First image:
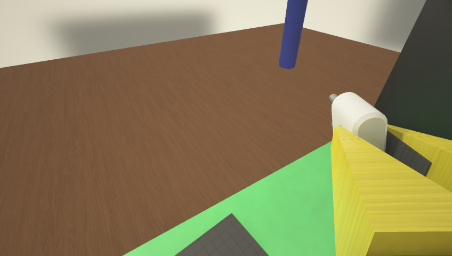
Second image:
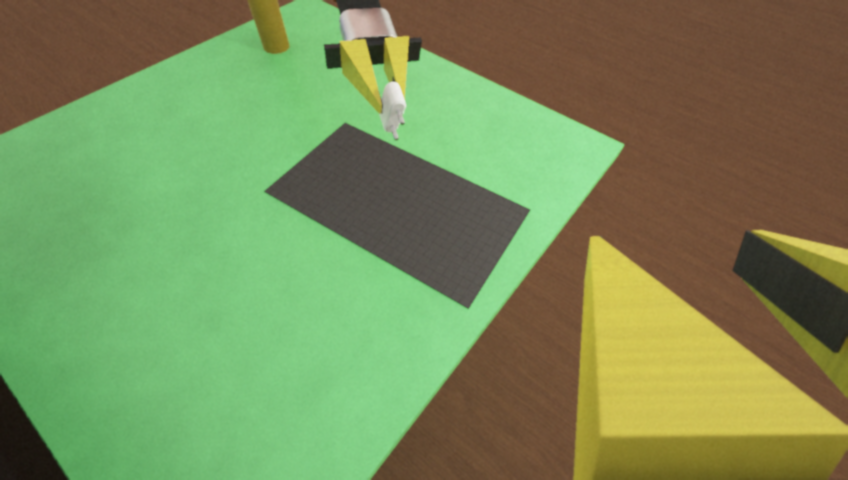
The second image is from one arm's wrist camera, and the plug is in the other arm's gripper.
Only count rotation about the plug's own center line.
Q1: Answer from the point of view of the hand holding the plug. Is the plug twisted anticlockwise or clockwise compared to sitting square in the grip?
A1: Anticlockwise

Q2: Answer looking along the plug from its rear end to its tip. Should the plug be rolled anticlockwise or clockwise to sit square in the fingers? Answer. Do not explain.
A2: Clockwise

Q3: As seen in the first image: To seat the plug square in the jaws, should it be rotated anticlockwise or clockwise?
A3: Clockwise

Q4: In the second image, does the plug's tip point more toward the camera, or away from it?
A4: Toward
